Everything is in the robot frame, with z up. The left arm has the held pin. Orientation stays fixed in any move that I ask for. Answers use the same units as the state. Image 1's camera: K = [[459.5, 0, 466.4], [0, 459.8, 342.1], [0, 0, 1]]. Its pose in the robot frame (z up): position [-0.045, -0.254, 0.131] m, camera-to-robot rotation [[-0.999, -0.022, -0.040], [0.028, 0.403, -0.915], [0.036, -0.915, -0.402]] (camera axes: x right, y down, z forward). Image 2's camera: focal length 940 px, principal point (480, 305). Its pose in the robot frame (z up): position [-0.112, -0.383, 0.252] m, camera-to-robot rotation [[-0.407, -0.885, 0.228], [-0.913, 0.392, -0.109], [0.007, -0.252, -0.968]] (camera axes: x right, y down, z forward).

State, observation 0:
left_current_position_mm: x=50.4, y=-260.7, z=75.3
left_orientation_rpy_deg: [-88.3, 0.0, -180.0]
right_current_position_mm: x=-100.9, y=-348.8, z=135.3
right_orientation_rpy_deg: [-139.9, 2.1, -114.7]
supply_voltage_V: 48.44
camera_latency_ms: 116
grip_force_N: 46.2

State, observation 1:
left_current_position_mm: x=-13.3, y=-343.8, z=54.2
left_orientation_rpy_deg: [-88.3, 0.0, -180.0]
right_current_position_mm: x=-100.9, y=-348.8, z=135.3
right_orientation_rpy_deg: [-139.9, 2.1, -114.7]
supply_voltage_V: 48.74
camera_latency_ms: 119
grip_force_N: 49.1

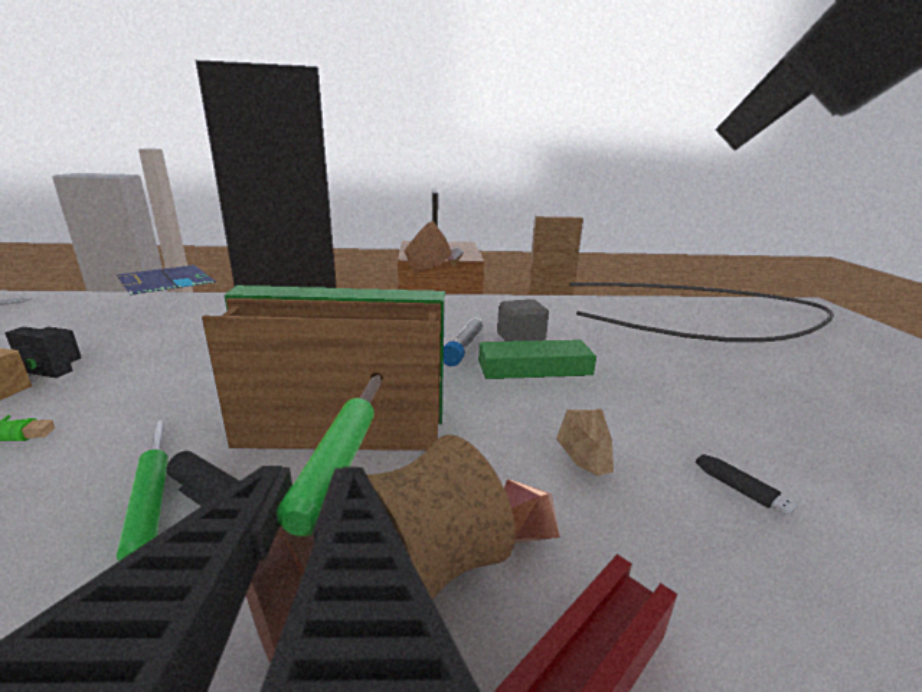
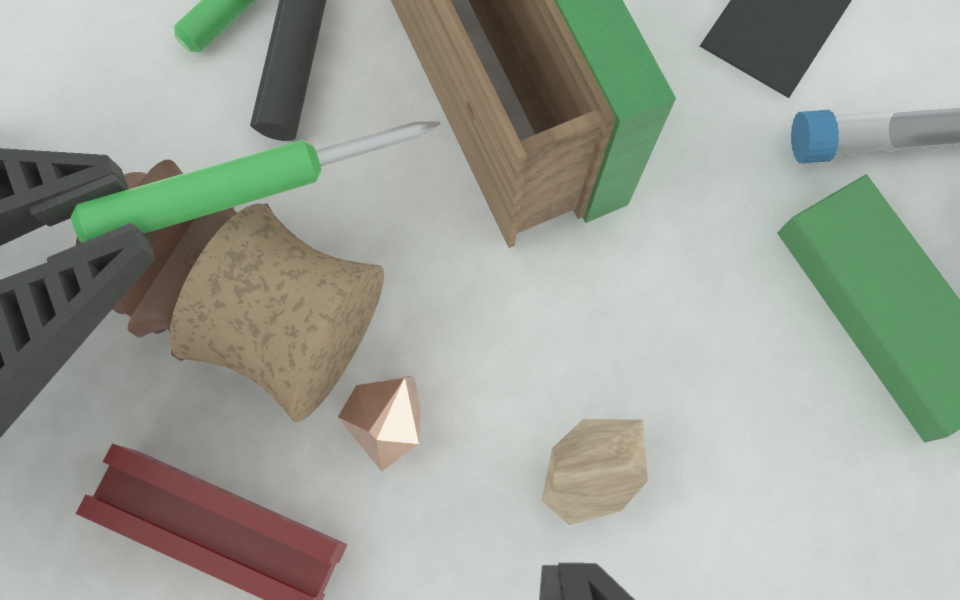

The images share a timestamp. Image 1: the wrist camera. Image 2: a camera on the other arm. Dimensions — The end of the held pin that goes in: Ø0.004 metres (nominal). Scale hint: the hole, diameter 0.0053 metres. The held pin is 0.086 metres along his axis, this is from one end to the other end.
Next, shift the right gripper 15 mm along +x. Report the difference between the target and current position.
x=15.0, y=0.0, z=0.0
